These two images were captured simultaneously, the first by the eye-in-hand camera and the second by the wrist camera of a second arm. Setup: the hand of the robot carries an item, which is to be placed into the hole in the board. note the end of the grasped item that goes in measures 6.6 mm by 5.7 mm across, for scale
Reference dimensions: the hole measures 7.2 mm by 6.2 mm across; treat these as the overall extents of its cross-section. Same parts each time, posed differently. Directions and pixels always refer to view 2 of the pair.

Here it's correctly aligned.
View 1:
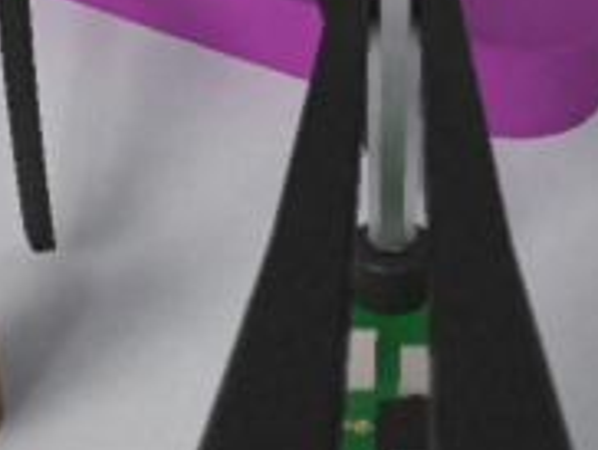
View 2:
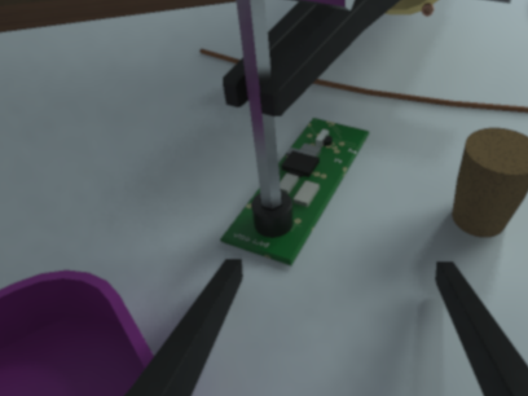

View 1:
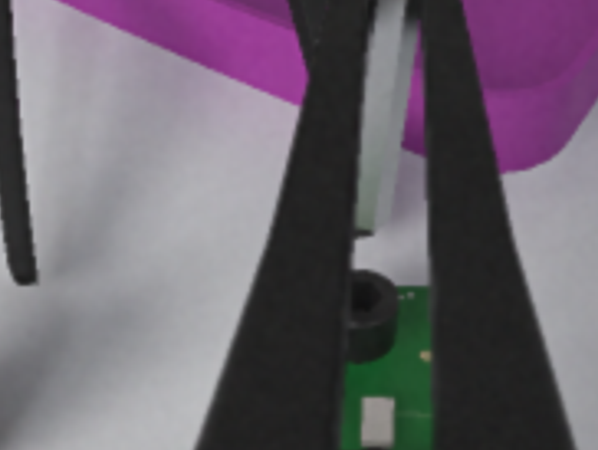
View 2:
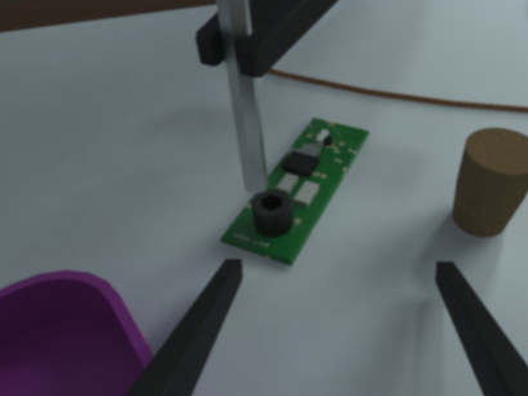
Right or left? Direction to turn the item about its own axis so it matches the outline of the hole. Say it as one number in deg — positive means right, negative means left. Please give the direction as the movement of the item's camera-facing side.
13

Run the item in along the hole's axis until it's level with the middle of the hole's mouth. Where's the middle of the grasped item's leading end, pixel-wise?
(260, 215)

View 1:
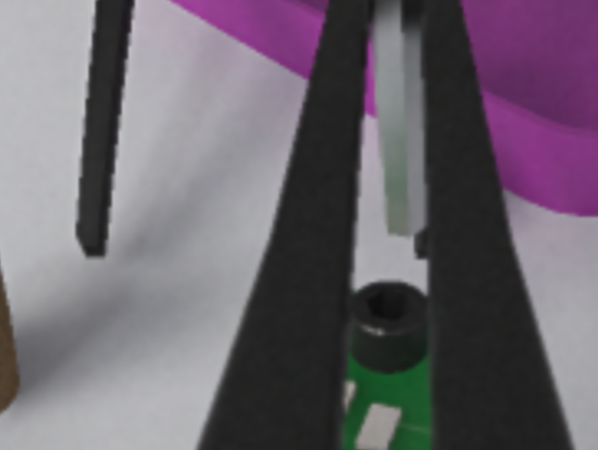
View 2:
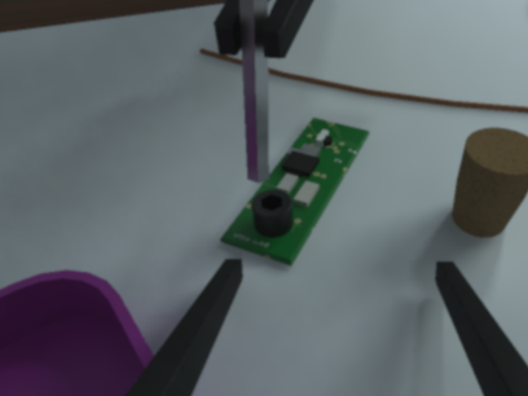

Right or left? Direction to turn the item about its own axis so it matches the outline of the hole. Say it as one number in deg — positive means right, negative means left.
1

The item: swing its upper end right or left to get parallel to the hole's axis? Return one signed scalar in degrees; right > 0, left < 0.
-5

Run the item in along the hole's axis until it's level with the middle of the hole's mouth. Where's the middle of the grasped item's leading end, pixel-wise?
(262, 210)
